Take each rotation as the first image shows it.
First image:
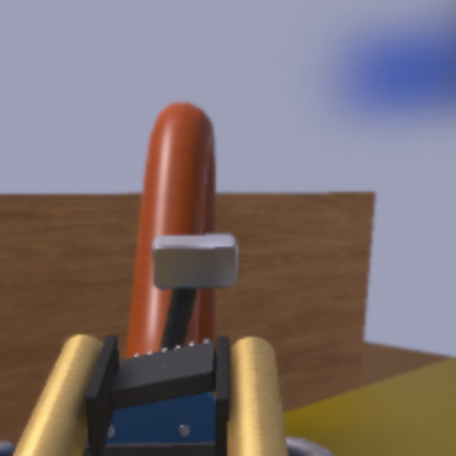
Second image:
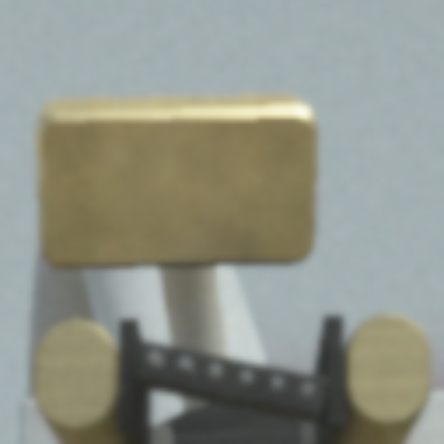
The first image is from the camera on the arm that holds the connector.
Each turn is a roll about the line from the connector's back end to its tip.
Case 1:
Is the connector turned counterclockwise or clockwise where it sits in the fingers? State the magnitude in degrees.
13 deg counterclockwise
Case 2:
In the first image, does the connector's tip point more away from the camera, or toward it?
away
